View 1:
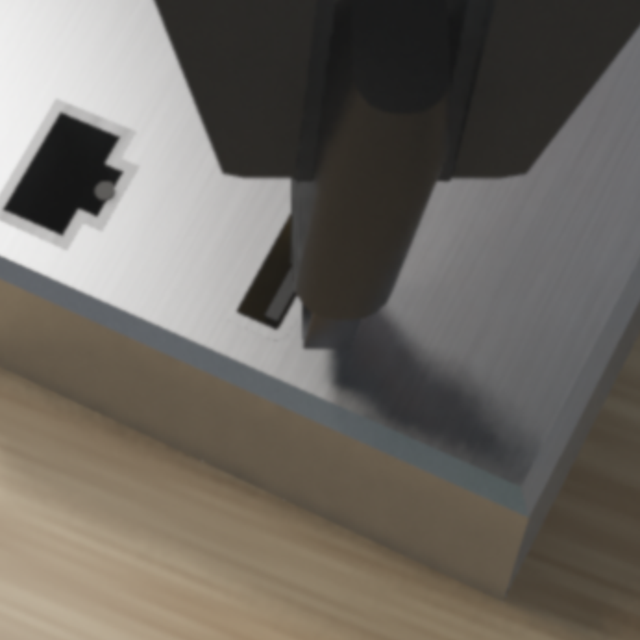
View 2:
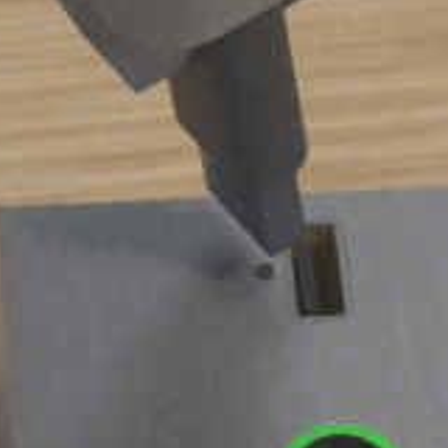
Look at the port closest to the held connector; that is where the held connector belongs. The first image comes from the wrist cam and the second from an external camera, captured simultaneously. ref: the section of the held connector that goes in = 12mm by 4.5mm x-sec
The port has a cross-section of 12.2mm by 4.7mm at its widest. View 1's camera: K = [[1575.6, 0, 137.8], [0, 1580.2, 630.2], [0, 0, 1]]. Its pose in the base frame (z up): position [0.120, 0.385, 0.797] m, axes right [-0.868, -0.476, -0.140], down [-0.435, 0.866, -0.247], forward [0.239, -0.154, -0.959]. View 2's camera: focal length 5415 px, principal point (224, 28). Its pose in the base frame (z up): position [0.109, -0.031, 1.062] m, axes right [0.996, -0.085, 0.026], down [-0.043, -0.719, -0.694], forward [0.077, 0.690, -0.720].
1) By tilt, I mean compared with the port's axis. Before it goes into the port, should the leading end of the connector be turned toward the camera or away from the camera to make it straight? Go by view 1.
toward
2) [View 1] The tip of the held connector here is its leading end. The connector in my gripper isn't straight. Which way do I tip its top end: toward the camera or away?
Away from the camera.
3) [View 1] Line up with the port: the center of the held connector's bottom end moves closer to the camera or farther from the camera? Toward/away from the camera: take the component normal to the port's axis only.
farther
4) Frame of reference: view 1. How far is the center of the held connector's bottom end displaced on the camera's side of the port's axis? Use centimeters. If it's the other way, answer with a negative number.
0.54
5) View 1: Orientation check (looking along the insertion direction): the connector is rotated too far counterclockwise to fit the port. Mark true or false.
True
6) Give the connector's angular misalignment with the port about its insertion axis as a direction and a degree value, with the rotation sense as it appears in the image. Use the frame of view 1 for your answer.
anticlockwise 28 deg
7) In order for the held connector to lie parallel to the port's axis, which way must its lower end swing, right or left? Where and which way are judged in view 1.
right
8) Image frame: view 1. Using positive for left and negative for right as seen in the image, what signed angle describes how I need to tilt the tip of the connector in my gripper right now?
-8°
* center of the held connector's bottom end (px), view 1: (324, 289)
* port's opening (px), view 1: (285, 269)
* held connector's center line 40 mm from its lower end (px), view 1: (393, 54)
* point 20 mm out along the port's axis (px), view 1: (273, 159)
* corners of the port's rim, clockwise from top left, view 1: (292, 208), (336, 226), (278, 331), (234, 312)
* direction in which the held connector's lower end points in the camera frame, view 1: [0.00, 0.18, 0.98]
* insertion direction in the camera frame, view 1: [0.14, 0.25, 0.96]
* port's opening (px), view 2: (316, 270)
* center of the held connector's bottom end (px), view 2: (257, 213)
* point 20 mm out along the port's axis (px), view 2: (324, 134)
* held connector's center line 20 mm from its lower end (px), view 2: (231, 79)
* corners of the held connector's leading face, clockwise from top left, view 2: (205, 189), (242, 167), (309, 238), (271, 260)
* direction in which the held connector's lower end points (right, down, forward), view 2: [0.13, 0.67, 0.73]
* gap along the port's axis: 0.58 cm
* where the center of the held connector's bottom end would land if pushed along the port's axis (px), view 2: (255, 252)
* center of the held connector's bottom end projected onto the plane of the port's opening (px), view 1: (326, 316)
